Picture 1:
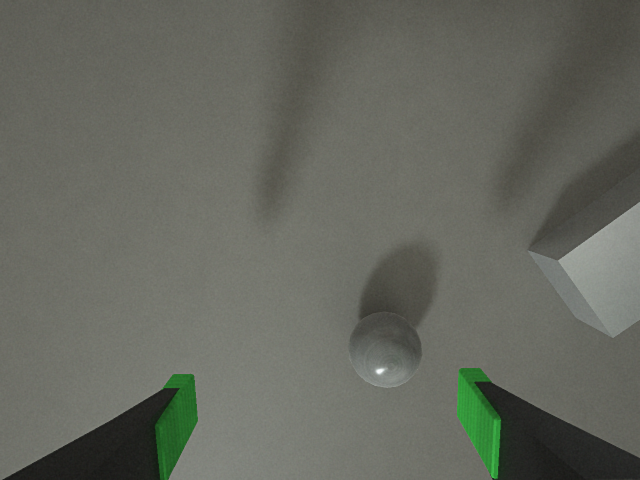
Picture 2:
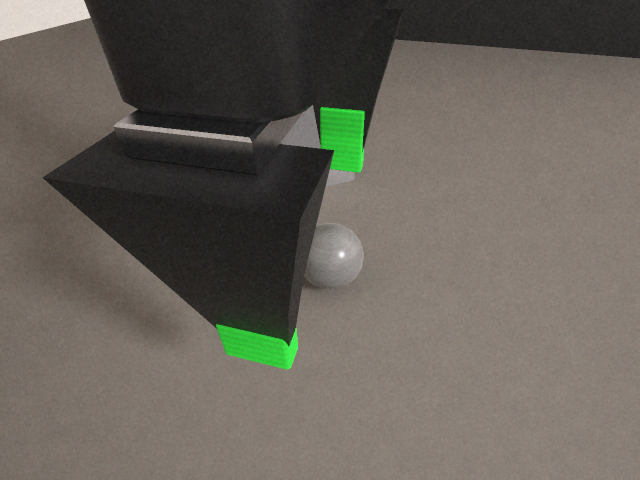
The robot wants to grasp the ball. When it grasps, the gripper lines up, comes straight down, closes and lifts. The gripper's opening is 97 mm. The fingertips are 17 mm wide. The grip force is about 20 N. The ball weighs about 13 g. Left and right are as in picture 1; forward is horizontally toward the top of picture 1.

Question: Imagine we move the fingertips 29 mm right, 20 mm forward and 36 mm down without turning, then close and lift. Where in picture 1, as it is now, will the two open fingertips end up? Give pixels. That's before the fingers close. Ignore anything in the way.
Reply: [282, 312] and [495, 307]

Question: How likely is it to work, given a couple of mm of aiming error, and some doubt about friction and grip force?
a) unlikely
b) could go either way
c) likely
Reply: b
